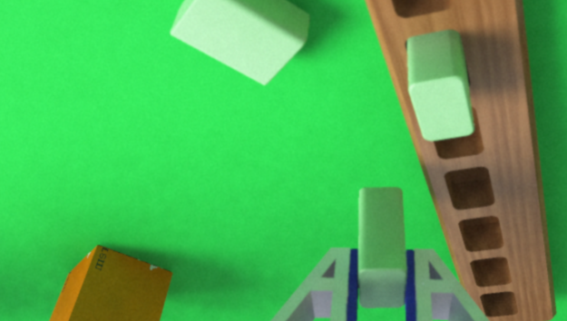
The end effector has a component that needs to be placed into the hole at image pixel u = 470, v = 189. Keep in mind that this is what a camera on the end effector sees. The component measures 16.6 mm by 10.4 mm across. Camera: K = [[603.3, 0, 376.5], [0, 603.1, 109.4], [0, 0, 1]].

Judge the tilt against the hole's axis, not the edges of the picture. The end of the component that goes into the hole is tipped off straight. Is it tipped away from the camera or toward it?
away
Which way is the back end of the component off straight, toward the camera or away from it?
Toward the camera, by 2°.
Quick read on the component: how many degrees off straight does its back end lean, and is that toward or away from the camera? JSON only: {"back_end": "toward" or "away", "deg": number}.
{"back_end": "toward", "deg": 2}
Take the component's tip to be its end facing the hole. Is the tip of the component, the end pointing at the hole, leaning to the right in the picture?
No
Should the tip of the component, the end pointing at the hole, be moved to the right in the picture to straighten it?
Yes
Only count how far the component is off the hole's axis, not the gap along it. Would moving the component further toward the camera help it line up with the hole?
No
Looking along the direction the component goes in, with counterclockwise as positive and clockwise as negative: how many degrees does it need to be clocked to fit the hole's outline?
15°
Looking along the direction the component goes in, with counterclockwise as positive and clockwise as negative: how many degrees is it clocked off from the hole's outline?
-15°
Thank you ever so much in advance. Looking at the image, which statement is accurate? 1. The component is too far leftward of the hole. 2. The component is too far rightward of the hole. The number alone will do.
1
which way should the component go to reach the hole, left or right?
right
